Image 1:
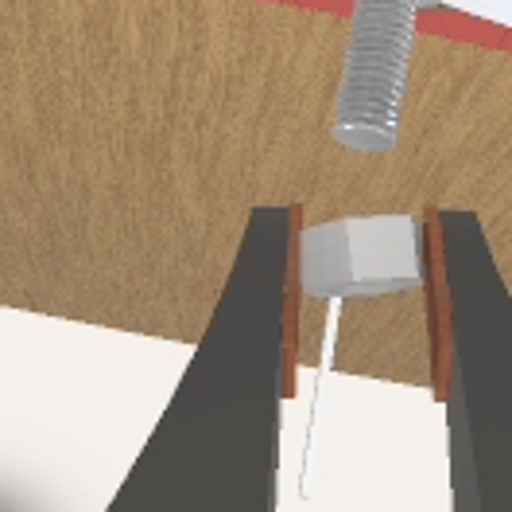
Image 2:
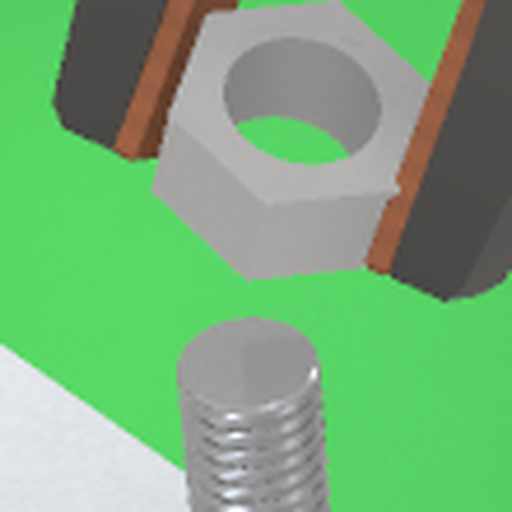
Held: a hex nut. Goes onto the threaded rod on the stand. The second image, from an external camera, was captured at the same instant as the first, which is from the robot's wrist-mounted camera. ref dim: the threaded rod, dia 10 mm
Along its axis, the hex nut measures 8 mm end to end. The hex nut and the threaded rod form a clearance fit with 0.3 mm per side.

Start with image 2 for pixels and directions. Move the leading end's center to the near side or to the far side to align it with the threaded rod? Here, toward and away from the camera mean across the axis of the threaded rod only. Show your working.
Image 2: leading end at [282, 180], threaded rod at [248, 361]
Image 1: leading end at [359, 227], threaded rod at [362, 139]
Let g be the gap along the axis, d the offset away from image 2's camera, and s the offset to the right in image 2
s ≈ 3.3 mm
In image 2 it looks 11.8 mm out along the axis: 0.75 g + 0.66 d = 11.8
In image 1 it looks 12.1 mm out along the axis: 0.94 g - 0.29 d - 0.18 s = 12.1
Solving: g = 14.1 mm, d = 1.9 mm
Answer: Near side

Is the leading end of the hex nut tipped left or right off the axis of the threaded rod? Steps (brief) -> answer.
Leading end at [282, 180]
10 mm back along its center line: [305, 86]
If it were straight, that would be at [273, 63]
The difference has a component of 29.8 px right
At about 15.04 px/mm, that's 29.8 / 15.04 = 2.0 mm
Its tail end leans asin(2.0 / 10) = 12° that way, so its leading end points left
Answer: Left

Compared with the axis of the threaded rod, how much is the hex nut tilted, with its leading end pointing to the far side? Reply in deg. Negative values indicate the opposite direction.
13
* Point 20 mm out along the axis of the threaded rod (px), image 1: [338, 271]
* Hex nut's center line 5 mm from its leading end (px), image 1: [363, 262]
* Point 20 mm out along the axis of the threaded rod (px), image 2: [229, 132]
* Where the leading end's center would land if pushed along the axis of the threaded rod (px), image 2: [294, 340]
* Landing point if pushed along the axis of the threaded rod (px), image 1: [376, 133]

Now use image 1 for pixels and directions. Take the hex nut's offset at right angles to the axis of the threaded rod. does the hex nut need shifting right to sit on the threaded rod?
no

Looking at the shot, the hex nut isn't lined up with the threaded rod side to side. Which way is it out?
Right
